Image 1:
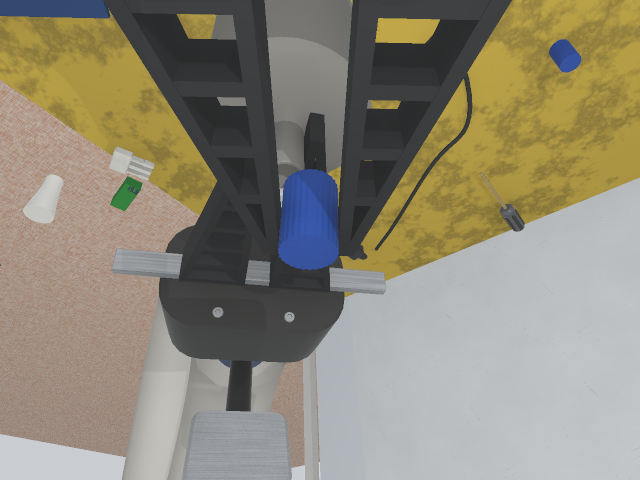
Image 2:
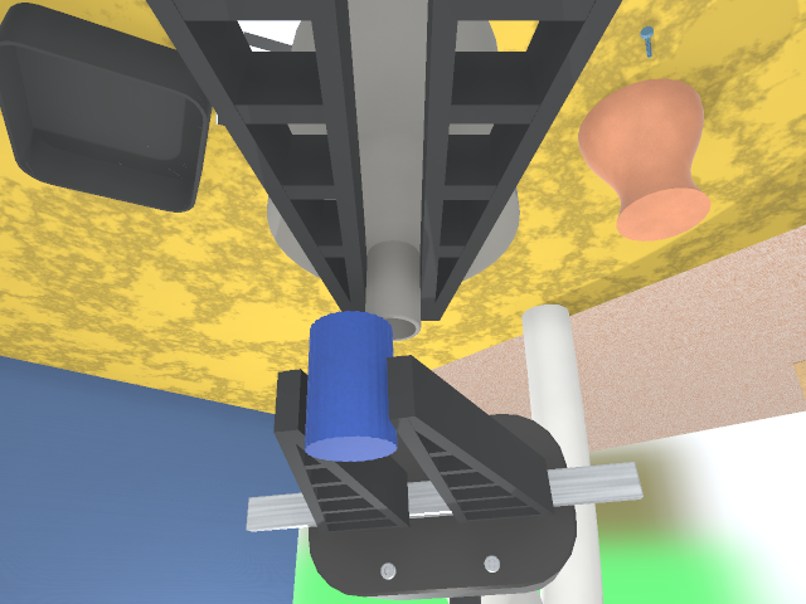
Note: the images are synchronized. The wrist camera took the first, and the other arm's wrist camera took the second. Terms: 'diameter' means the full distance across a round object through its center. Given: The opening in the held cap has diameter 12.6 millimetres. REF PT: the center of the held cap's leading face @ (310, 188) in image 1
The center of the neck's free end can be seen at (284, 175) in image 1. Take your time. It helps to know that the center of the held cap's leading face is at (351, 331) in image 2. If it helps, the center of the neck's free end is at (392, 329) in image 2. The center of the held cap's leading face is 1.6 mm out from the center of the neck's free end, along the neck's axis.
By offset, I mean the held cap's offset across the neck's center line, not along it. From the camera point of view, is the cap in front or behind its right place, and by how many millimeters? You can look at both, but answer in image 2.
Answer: In front, 1.9 mm
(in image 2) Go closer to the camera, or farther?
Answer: Farther.
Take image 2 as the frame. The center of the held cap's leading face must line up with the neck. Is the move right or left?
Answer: Right
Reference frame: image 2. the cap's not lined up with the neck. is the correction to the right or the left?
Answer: to the right
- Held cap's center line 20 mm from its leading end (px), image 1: (308, 241)
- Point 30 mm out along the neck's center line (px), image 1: (283, 259)
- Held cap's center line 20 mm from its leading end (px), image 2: (351, 429)
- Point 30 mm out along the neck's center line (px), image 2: (391, 479)
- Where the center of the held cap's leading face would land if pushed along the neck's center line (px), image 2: (351, 323)
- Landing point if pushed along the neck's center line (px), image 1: (310, 184)
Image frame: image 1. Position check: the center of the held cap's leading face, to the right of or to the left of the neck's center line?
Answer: Right
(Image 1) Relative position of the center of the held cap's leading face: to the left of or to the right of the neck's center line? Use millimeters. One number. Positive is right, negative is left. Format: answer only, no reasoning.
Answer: 7.6
